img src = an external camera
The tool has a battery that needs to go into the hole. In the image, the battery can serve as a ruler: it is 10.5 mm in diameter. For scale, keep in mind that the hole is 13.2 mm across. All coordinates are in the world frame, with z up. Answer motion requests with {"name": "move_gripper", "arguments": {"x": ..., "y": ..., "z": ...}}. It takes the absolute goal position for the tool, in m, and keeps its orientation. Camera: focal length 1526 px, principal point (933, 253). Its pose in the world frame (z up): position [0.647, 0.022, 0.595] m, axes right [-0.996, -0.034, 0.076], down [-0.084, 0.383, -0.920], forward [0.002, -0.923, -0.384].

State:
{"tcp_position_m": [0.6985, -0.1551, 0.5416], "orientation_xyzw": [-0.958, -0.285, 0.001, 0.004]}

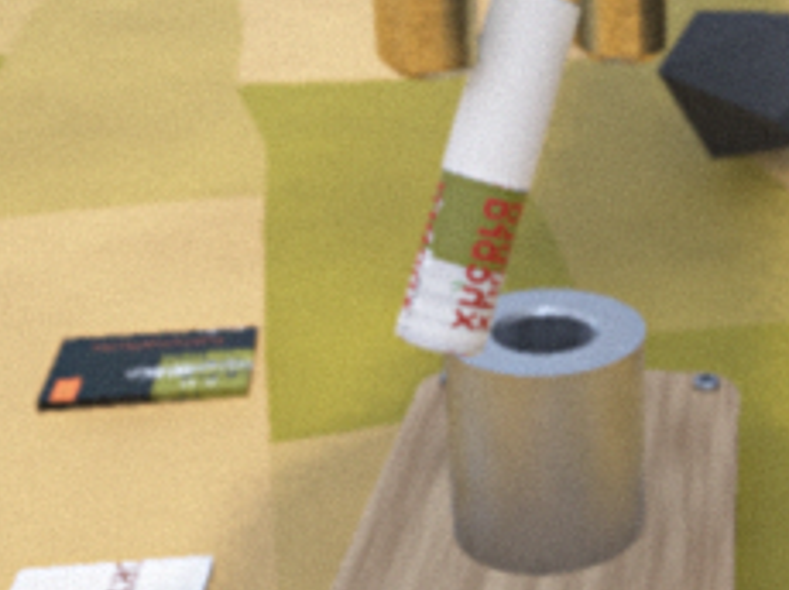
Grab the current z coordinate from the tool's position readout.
0.5416
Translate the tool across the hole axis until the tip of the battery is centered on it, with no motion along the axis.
{"name": "move_gripper", "arguments": {"x": 0.6916, "y": -0.1770, "z": 0.5416}}
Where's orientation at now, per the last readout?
[-0.958, -0.285, 0.001, 0.004]
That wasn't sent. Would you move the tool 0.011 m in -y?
{"name": "move_gripper", "arguments": {"x": 0.6985, "y": -0.1661, "z": 0.5416}}
